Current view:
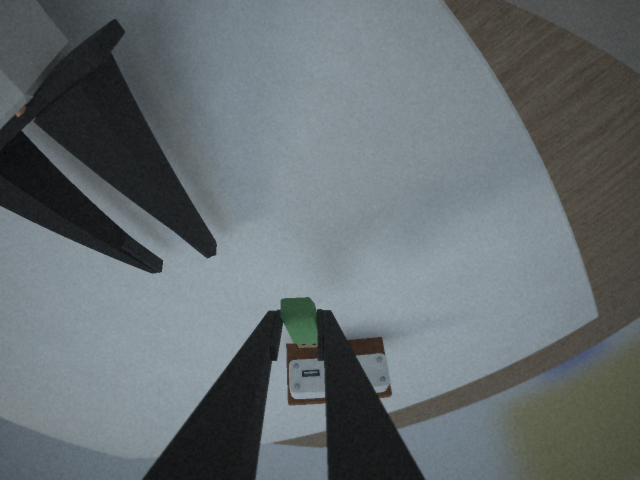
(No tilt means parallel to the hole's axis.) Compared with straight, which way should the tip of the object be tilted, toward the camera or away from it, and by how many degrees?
Toward the camera, 7°
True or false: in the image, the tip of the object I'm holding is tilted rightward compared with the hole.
True
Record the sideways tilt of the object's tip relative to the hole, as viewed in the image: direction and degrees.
Right, 5°
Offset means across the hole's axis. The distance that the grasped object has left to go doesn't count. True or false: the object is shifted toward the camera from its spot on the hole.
True
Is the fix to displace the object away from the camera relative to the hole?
Yes
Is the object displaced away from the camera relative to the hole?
No
